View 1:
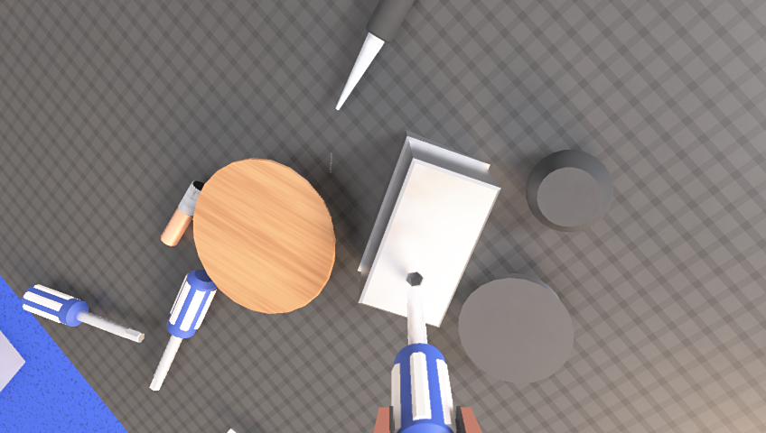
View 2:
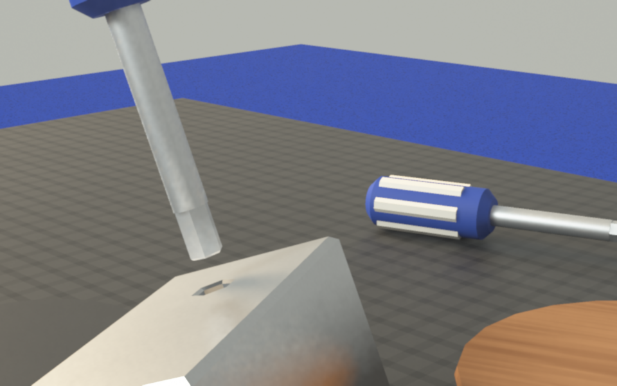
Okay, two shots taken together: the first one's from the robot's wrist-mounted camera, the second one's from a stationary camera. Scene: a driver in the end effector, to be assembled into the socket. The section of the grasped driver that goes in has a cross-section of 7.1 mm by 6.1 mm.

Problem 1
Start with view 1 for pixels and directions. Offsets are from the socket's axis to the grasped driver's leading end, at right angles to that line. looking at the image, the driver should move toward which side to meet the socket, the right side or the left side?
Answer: the right side

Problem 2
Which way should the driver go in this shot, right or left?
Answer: It should go right.

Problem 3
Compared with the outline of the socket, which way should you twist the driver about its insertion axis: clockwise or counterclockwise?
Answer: Twist it clockwise.

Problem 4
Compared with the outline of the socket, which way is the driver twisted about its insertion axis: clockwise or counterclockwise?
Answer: It's twisted counterclockwise.

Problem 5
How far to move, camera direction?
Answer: 3.5 mm toward the camera.

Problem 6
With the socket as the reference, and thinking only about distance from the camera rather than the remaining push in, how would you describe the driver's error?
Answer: Further from the camera than the target
